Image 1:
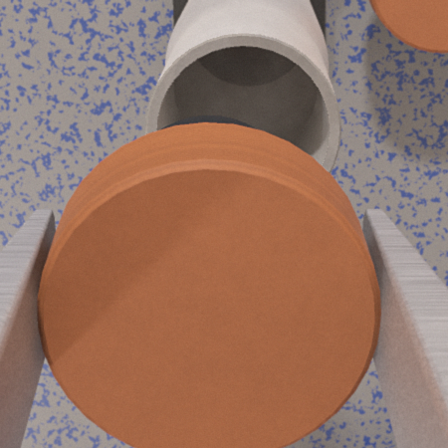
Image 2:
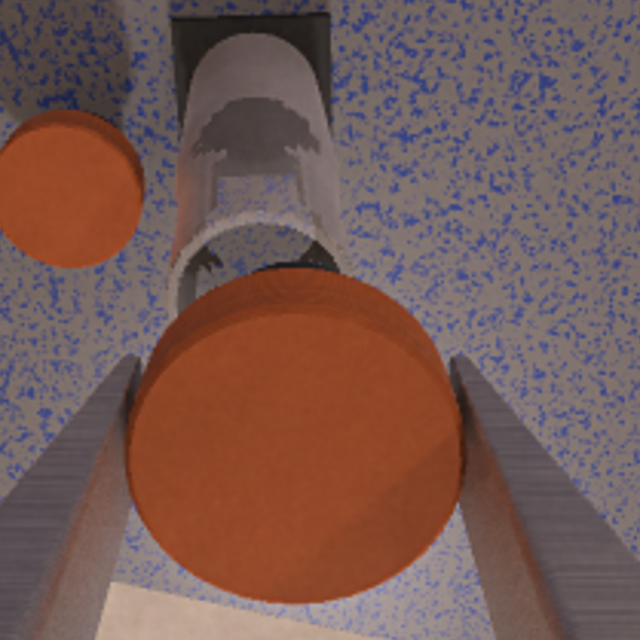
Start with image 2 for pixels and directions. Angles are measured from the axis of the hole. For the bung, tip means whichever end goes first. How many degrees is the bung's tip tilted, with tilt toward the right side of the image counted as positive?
2°
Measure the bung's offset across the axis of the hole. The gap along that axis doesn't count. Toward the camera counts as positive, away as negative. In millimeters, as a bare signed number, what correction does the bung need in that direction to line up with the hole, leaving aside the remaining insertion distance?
-4.7
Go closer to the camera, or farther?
Farther.
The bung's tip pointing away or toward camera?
away
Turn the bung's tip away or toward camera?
toward
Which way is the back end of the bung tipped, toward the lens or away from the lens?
Toward the lens
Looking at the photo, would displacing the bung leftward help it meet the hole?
Yes
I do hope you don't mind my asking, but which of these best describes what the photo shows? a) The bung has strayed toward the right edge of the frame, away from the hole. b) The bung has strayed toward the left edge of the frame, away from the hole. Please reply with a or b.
a
